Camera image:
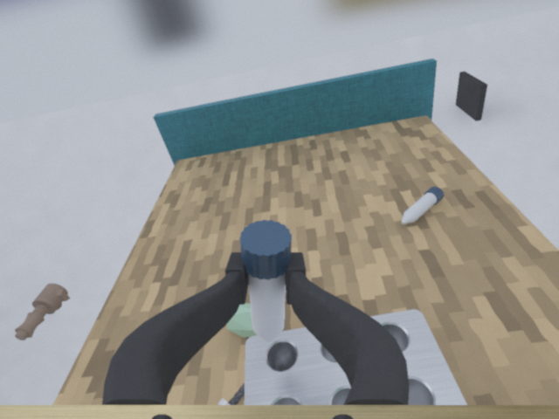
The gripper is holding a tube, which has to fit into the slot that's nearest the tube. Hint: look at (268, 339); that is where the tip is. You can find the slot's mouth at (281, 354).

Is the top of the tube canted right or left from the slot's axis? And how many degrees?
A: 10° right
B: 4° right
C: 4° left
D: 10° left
A
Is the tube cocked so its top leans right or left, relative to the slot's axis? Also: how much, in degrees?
right, 10°
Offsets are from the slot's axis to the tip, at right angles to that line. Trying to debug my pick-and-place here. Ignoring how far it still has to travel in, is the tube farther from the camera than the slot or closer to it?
Closer
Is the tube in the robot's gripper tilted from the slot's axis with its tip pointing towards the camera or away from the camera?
away
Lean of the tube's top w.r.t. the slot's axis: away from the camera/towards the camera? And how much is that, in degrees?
towards, 5°
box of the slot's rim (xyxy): [266, 340, 296, 370]
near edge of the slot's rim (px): (286, 368)
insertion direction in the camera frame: [0.19, 0.79, 0.58]
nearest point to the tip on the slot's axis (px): (274, 334)
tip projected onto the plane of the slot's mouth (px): (276, 359)
